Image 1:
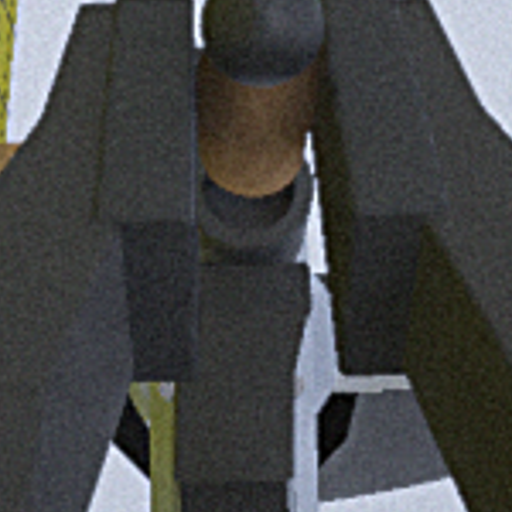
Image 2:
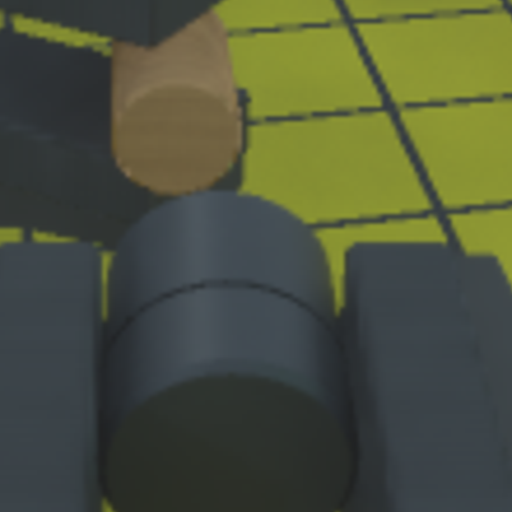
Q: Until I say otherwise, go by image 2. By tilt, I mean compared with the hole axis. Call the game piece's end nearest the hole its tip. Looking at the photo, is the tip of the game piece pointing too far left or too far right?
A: It's pointing too far right.
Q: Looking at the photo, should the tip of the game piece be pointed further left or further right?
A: It should be pointed further left.
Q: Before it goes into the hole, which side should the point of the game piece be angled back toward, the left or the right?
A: It should be angled back toward the left.
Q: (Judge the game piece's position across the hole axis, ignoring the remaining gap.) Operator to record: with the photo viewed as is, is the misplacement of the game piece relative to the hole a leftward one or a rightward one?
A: Leftward
